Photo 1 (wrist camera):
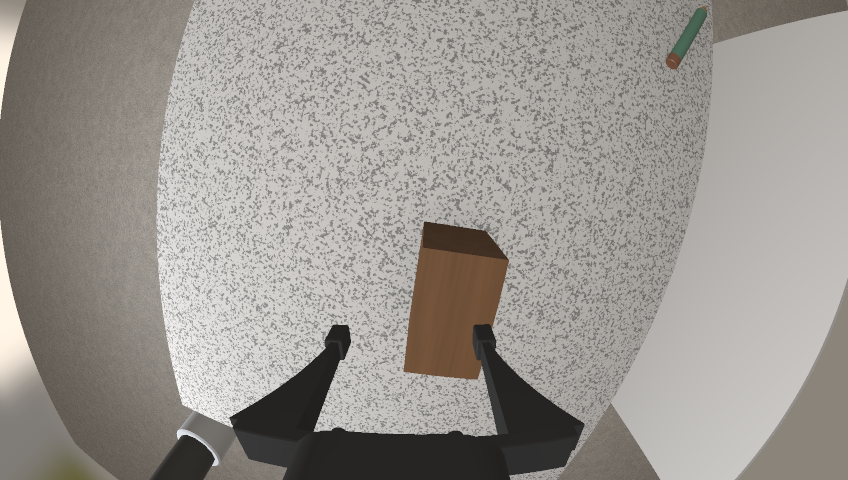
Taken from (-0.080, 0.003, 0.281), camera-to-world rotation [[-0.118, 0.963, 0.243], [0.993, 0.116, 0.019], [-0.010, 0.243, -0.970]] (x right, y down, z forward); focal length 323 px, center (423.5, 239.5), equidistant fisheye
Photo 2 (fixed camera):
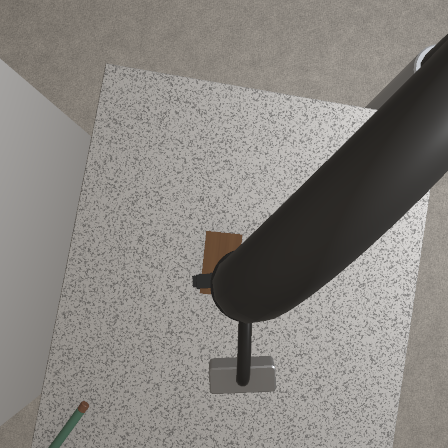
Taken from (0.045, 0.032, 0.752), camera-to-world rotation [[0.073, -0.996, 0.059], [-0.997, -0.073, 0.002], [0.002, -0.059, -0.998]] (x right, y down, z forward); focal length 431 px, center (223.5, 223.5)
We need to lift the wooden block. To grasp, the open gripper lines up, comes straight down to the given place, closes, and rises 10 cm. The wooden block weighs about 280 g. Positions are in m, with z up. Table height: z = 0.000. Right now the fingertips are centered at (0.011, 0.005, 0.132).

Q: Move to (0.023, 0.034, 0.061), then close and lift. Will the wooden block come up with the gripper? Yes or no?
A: Yes
